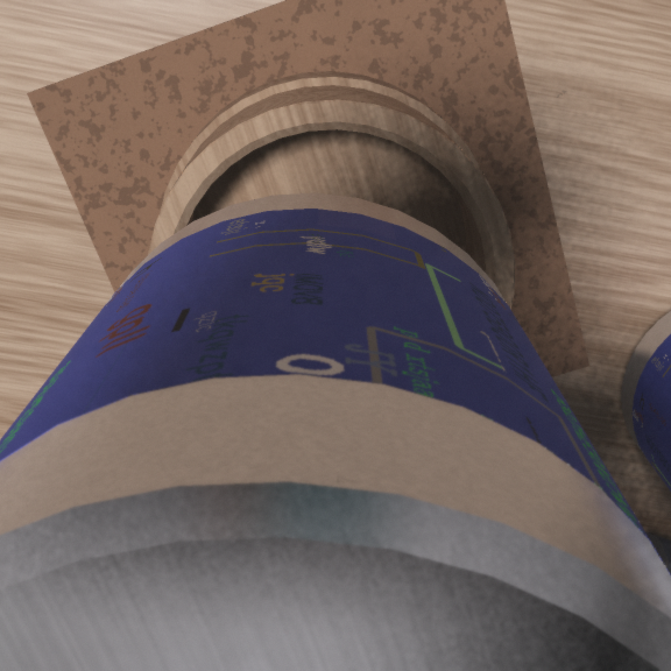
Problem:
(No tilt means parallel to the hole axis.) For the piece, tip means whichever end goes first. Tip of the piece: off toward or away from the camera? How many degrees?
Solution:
Away, 2°

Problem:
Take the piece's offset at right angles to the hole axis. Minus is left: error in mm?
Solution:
-5.5 mm

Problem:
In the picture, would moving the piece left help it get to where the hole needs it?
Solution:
No

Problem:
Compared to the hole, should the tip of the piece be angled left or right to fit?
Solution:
Left.

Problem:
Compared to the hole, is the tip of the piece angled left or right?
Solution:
Right.

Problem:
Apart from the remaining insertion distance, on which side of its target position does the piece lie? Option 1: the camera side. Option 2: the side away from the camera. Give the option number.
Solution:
1
